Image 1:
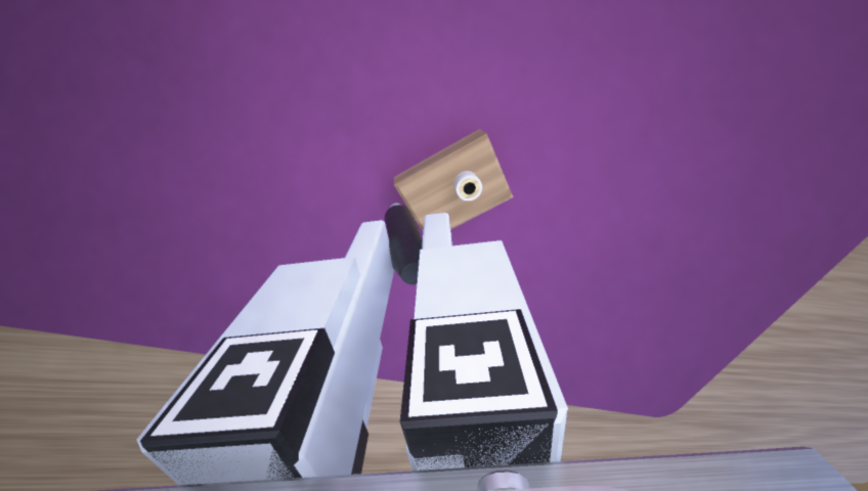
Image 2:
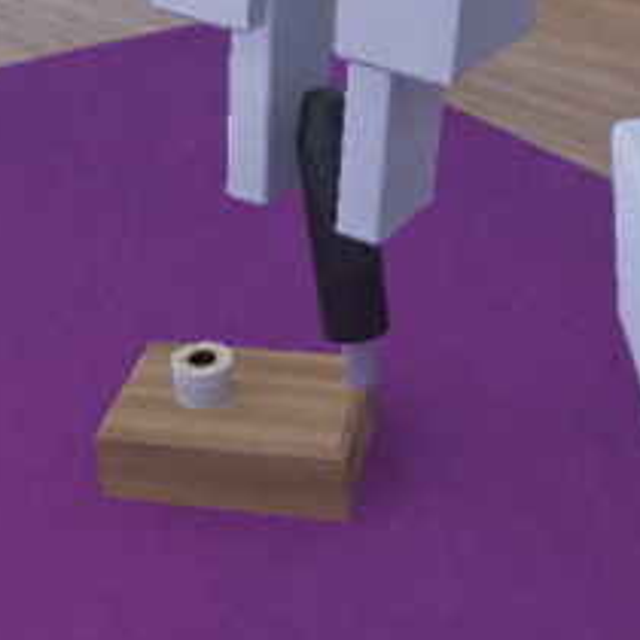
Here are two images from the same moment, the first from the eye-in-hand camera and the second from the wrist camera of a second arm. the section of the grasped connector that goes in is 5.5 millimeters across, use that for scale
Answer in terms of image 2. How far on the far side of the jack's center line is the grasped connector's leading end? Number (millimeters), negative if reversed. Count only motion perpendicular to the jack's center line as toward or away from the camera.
-17.0
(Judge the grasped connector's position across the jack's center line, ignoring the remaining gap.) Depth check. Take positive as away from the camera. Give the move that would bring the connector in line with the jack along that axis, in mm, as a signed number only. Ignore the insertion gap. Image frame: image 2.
+17.0
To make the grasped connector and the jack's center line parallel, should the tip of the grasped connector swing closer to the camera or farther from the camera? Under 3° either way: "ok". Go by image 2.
Farther
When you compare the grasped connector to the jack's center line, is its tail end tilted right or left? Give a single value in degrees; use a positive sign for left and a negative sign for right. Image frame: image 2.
5
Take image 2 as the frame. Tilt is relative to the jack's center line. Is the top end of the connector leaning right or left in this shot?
Left.
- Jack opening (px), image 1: [469, 188]
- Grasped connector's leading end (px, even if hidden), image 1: [395, 208]
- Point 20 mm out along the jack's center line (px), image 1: [480, 204]
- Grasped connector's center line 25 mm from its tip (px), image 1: [402, 233]
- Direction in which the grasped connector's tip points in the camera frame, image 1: [-0.21, -0.46, 0.86]
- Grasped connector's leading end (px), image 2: [363, 384]
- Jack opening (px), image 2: [201, 358]
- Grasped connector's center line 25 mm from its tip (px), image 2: [346, 252]
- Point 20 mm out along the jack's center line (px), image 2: [192, 262]
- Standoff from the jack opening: 3.1 mm
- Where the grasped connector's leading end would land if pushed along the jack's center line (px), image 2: [363, 399]
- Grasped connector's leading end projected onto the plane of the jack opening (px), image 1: [395, 205]
